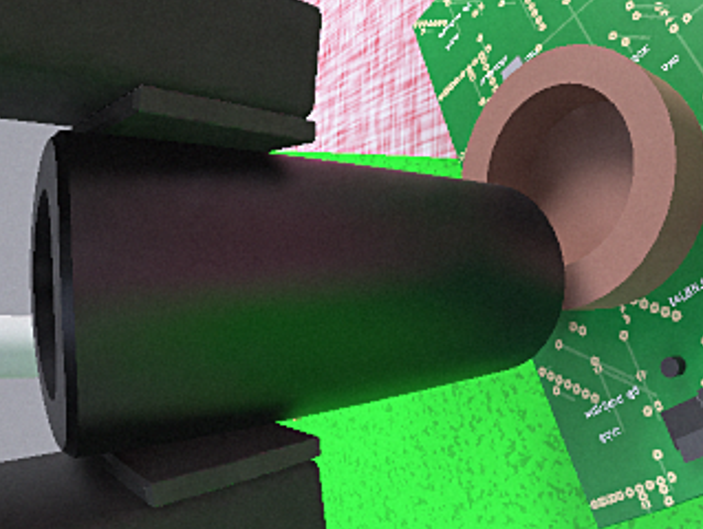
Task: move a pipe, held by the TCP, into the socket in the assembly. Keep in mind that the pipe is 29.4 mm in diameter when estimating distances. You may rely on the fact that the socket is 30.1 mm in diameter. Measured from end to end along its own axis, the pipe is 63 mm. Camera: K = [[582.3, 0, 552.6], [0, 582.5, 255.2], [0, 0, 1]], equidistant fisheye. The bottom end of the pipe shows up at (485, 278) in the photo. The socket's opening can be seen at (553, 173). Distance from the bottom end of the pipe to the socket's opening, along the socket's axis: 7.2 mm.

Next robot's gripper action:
Tilt the pipe's rear end 3 deg toward the top of the picture and 5 deg to the far side, pivoting on its leading end. Shift the pipe 1.8 cm toward the top of the picture and 0.4 cm to the near side. Then push it straight in.
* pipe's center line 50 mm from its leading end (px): (167, 291)
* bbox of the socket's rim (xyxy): [486, 83, 633, 266]
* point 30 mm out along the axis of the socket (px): (401, 133)
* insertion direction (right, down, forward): [0.62, 0.06, 0.78]
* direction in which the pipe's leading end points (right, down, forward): [0.55, 0.00, 0.83]
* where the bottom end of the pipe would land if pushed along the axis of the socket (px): (516, 279)
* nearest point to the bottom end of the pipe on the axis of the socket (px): (523, 165)
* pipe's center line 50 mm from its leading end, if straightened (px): (157, 260)
